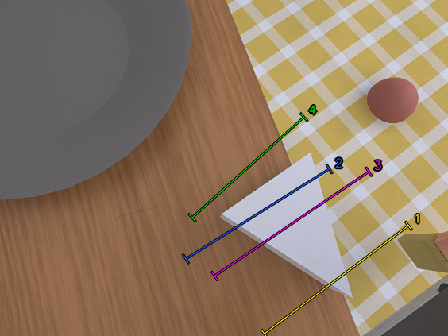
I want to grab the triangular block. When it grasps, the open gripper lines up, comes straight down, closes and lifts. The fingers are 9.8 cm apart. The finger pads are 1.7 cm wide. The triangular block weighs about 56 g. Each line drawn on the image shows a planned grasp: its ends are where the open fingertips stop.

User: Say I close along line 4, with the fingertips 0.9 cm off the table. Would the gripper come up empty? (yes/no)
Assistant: yes
